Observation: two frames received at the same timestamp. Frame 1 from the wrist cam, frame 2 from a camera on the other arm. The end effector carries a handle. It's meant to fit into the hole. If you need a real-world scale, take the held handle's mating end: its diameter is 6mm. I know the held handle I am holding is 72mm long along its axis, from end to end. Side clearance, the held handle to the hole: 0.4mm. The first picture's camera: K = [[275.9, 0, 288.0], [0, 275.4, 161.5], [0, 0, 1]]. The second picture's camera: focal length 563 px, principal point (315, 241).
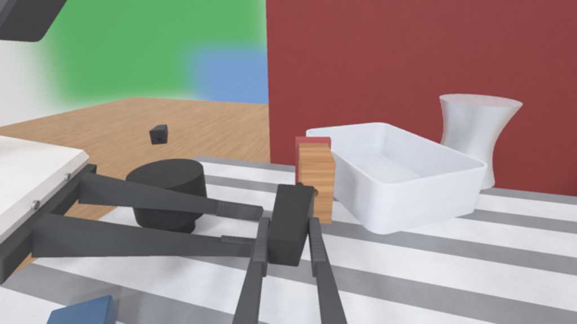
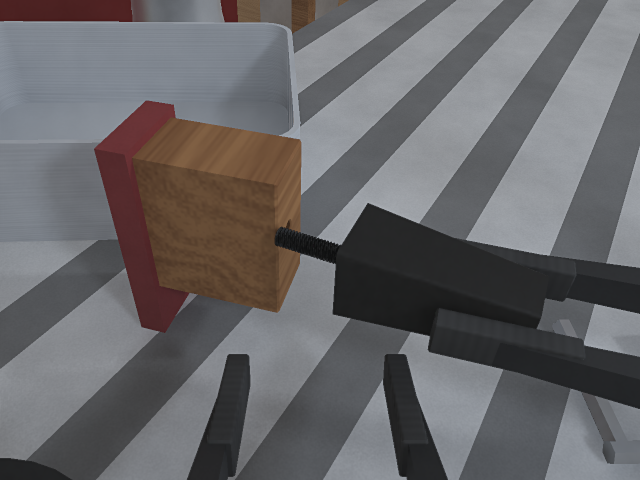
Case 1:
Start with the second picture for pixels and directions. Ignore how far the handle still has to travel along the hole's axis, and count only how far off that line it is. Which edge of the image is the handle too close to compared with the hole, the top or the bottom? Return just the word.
bottom
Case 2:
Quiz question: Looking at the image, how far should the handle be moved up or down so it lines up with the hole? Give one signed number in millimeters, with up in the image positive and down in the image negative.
+2 mm
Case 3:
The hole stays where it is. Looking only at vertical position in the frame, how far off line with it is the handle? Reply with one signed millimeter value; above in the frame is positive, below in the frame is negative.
-2 mm
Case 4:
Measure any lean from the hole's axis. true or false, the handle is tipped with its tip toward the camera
false
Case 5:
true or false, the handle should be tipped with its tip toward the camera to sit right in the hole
true
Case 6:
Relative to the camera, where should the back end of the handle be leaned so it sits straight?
Away from the camera
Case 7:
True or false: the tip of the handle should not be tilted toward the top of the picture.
True
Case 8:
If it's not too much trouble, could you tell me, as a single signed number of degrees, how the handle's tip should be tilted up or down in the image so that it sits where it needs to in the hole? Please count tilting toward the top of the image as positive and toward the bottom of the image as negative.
-5°
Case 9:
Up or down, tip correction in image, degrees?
Down 5°
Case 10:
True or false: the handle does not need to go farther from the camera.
False
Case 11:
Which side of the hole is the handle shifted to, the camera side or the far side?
The camera side, 12 mm.
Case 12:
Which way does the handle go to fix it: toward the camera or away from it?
Away from the camera, 12 mm.
